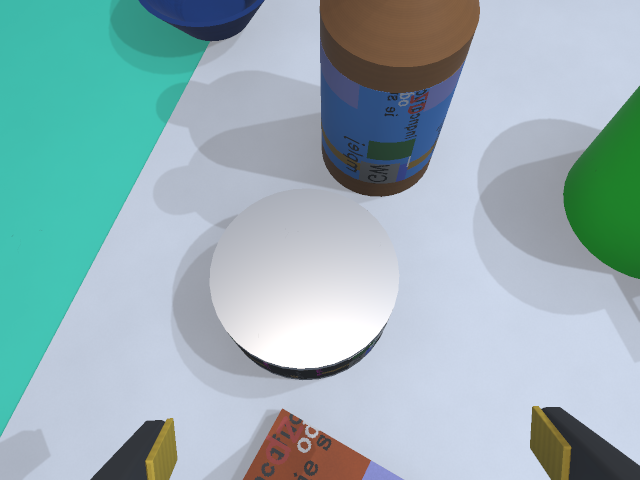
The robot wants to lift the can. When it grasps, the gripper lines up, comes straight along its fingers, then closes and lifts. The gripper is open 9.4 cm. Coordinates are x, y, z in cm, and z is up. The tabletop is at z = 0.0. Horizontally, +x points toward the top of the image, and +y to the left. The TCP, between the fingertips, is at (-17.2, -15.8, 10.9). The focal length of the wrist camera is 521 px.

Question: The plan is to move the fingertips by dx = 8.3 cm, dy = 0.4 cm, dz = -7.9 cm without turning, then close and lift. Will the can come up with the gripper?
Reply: No
